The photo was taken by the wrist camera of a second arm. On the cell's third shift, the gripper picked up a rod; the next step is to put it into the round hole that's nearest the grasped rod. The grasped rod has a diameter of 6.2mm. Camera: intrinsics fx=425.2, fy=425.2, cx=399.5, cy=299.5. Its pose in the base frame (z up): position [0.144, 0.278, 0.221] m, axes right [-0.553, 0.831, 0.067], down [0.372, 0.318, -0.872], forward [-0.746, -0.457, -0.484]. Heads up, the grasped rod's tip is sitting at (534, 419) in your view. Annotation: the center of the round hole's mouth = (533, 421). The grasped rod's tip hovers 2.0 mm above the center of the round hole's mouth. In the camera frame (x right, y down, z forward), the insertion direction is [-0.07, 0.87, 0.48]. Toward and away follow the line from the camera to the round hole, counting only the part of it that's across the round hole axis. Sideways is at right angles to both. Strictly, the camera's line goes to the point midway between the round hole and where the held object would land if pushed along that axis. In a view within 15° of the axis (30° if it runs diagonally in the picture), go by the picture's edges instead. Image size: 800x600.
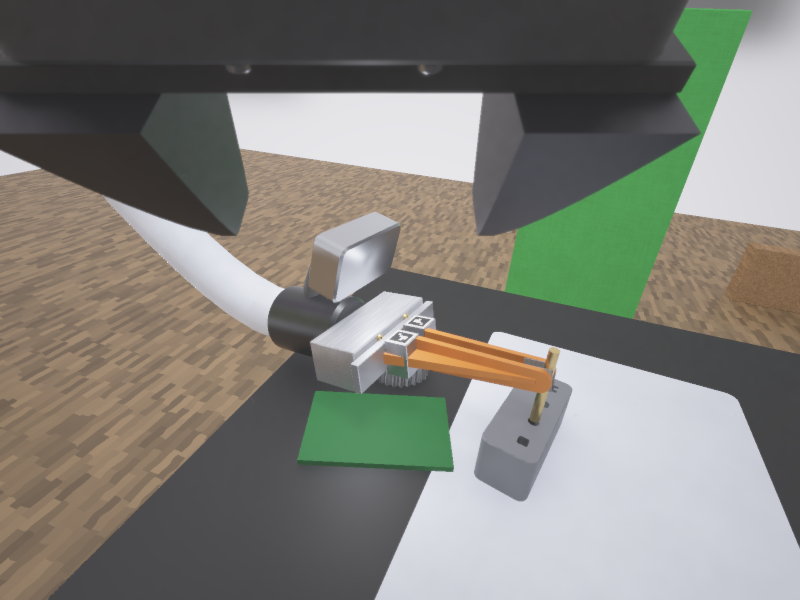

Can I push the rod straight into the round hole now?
Yes. It's lined up and straight, so push it straight in.

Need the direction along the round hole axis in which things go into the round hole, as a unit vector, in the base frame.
[0.00, 0.00, -1.00]

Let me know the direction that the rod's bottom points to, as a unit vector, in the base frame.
[0.00, 0.00, -1.00]

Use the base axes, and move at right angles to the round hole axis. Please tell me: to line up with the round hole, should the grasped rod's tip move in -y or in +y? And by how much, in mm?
0.0 mm

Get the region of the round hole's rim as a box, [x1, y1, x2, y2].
[528, 417, 539, 425]

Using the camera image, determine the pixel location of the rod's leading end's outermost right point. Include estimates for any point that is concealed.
(539, 420)

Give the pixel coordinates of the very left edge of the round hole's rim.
(528, 419)

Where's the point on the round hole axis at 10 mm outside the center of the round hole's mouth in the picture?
(537, 409)

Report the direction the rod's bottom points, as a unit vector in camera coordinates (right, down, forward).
[-0.06, 0.87, 0.48]

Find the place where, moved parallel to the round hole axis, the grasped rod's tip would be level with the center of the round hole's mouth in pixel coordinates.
(533, 421)
